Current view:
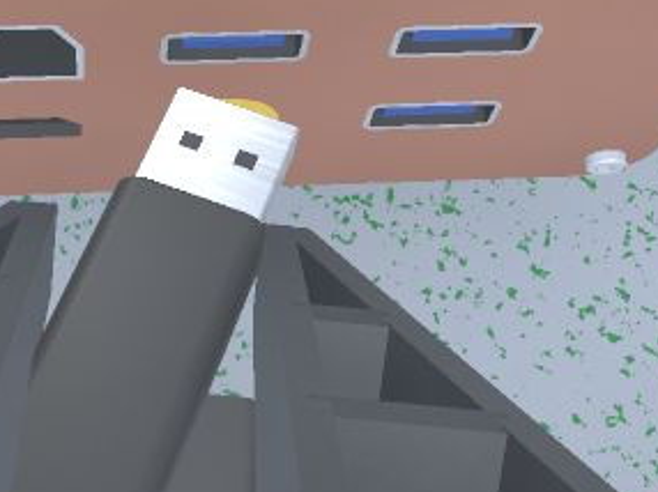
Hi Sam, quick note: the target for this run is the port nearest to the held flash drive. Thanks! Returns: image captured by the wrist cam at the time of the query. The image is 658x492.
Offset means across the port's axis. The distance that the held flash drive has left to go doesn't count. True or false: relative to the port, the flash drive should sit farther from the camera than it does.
False

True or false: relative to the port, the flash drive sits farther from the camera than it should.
True

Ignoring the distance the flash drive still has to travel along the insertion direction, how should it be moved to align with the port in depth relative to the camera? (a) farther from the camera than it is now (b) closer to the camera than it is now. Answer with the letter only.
b

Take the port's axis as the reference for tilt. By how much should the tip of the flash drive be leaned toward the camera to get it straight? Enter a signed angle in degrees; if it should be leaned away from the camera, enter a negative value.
17°

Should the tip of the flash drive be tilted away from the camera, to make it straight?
No

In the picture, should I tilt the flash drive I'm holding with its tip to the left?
Yes

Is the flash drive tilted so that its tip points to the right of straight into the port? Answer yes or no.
yes

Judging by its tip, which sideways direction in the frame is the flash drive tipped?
Right
